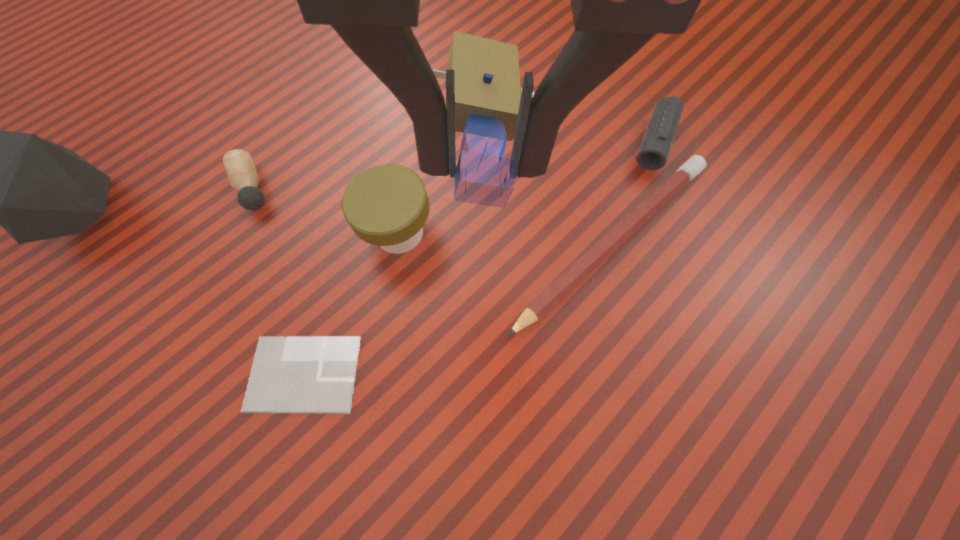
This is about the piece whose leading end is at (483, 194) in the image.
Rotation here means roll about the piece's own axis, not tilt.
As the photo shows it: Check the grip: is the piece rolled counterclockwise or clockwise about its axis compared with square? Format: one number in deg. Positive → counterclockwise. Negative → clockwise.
-12

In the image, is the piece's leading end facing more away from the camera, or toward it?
toward

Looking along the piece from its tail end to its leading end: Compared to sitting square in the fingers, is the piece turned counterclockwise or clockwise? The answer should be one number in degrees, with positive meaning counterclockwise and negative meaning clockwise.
12

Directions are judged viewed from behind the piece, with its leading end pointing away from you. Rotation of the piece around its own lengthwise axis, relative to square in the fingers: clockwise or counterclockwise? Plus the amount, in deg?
12 deg counterclockwise

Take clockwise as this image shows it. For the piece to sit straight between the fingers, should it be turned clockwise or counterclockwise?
counterclockwise
